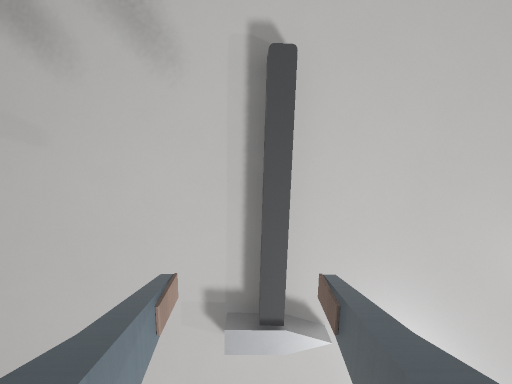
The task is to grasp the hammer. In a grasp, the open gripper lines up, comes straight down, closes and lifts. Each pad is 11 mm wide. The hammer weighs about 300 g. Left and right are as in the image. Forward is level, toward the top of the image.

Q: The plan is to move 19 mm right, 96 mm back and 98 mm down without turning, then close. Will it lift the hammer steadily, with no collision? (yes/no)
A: no

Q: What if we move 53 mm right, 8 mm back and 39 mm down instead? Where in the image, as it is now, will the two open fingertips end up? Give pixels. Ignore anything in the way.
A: (288, 262) and (390, 262)

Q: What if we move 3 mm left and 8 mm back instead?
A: (173, 301) and (311, 301)
